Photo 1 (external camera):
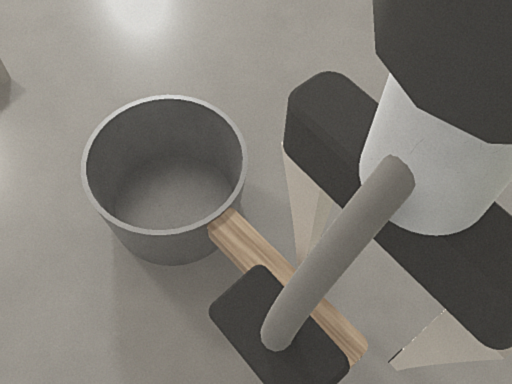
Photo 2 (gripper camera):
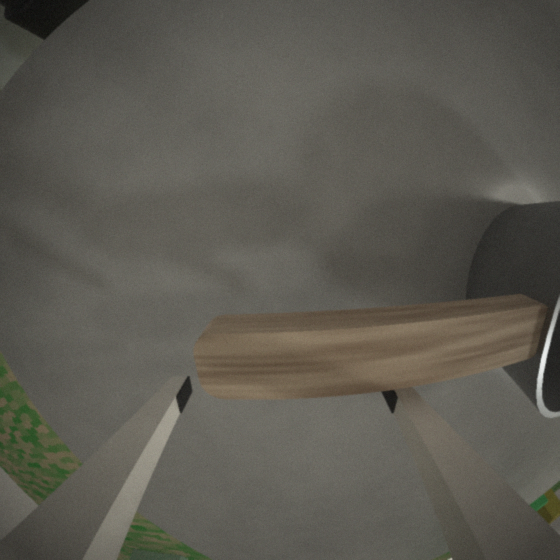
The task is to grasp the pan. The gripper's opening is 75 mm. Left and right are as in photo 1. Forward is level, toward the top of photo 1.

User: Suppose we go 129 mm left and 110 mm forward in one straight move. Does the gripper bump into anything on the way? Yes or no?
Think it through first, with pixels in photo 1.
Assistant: Path of the gripper's tip: (348, 312) to (160, 163)
Height above the table: 44 mm to 44 mm
After 45 mm, a finger hits the pan at (344, 317).
Answer: Yes
